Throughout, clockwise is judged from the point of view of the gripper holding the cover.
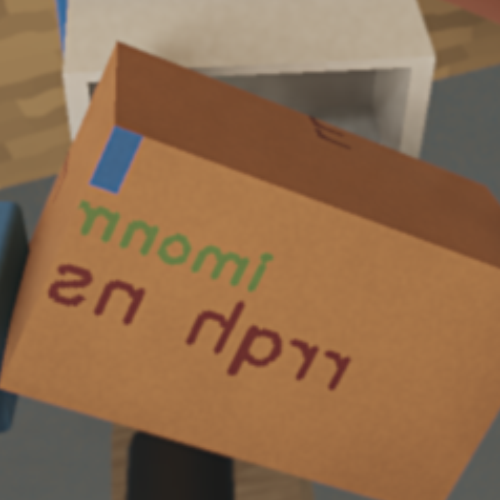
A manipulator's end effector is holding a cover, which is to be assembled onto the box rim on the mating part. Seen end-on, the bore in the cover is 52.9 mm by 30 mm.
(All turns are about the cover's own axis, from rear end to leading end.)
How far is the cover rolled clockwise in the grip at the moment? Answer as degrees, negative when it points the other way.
+25
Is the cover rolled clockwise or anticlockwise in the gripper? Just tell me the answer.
Clockwise
